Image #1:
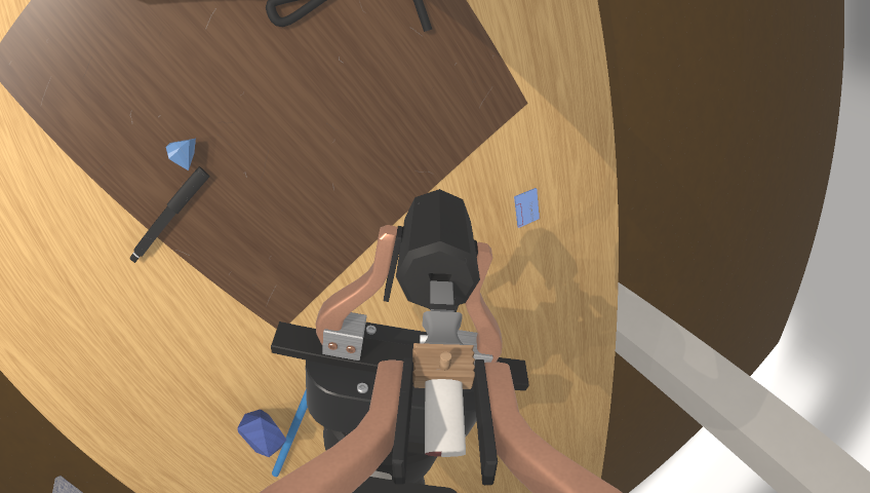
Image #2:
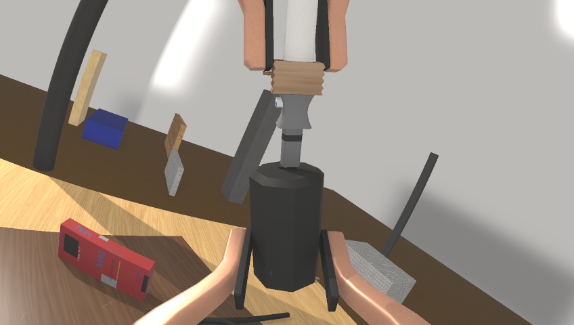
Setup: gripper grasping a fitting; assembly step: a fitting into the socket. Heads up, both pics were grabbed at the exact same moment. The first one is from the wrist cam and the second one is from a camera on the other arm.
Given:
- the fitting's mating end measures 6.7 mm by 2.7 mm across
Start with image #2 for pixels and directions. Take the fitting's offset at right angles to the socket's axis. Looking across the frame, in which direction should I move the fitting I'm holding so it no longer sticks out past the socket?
To the left.
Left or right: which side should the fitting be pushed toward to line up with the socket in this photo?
left
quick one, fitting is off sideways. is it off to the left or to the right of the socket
to the right
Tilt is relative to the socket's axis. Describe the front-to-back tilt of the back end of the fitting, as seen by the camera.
Leaning toward the camera
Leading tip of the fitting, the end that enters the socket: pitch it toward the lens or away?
Toward the lens
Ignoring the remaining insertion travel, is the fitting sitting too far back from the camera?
No.
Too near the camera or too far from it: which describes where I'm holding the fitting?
Too near the camera.
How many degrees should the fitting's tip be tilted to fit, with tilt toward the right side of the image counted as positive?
3°
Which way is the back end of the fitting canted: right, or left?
It's canted right.
